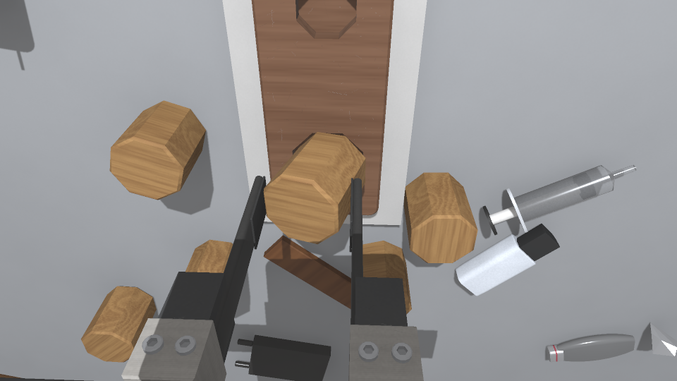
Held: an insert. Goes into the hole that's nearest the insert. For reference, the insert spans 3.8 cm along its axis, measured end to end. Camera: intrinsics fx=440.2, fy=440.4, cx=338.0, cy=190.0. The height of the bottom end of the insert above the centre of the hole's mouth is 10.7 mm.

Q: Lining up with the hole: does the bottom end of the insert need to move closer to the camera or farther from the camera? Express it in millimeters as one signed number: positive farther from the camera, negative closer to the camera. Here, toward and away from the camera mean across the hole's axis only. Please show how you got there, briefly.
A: Leading end at (333, 163), hole at (327, 163)
Gap along the axis ≈ 10.7 mm
Pushed straight in, it lands at (334, 151)
Its miss has a component of 12.9 px closer to the camera
Scale that way ≈ 1.76 px/mm
Offset = 12.9 / 1.76 = 7.3 mm
So: 7.3

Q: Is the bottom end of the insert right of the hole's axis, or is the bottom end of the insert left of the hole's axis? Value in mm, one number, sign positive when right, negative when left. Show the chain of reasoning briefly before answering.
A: Leading end at (333, 163), hole at (327, 163)
Gap along the axis ≈ 10.7 mm
Pushed straight in, it lands at (334, 151)
Its miss has a component of 5.0 px right
Scale that way ≈ 2.07 px/mm
Offset = 5.0 / 2.07 = 2.4 mm
So: 2.4

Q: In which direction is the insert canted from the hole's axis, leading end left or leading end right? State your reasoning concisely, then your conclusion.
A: Leading end at (333, 163)
30 mm back along its center line: (307, 200)
If it were straight, that would be at (329, 203)
The difference has a component of 22.5 px left
At about 2.47 px/mm, that's 22.5 / 2.47 = 9.1 mm
Its rear end leans asin(9.1 / 30) = 18° that way, so its leading end points right
So: right

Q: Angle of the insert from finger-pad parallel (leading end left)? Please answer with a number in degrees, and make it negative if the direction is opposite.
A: -18
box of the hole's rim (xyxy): [292, 132, 363, 192]
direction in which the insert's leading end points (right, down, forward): [0.34, -0.55, 0.77]
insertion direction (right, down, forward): [0.03, -0.59, 0.81]
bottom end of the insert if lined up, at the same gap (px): (326, 176)
